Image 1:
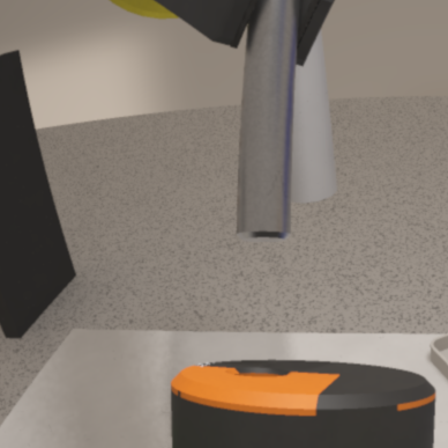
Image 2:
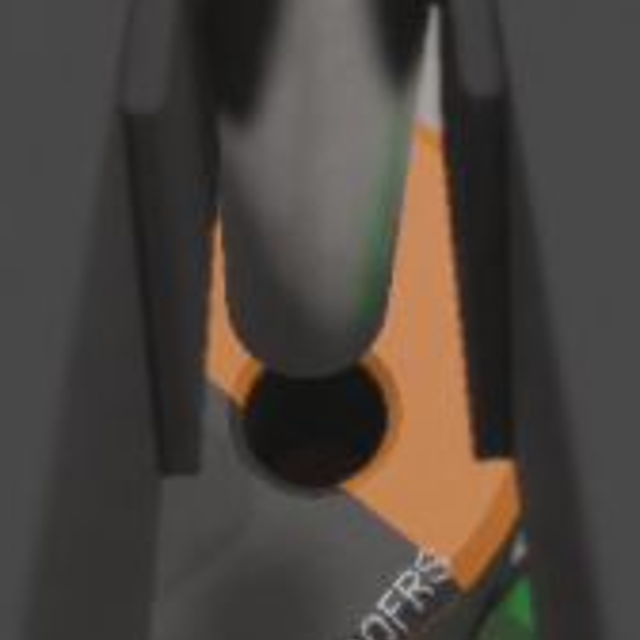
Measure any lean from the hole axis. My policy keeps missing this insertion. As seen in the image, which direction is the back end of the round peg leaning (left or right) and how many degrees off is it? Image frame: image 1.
Left, 3 degrees
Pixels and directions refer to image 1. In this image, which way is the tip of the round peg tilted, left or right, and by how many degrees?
Right, 3 degrees
